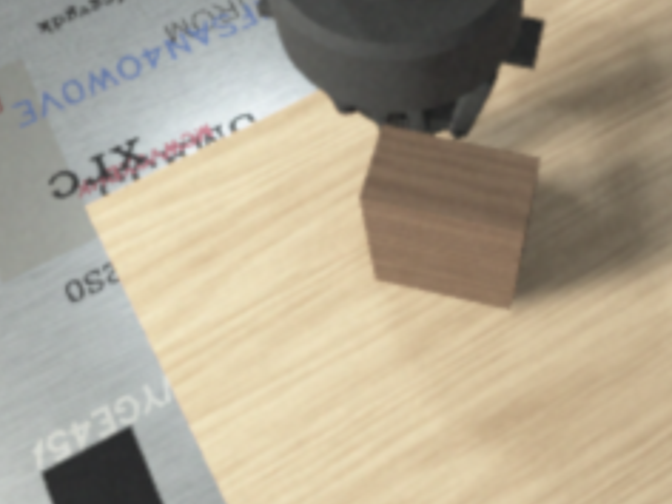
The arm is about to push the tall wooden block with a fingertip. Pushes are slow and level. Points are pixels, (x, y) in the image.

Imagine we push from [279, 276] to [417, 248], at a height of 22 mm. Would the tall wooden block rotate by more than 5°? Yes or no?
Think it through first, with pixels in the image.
In the image, it goes mostly right.
The center of mass is at [450, 224]. Projected to the push's height, it's at [450, 242].
The push's line passes through the center of mass.
Pushing right, through the center of mass, slides it with almost no turn.
Answer: No
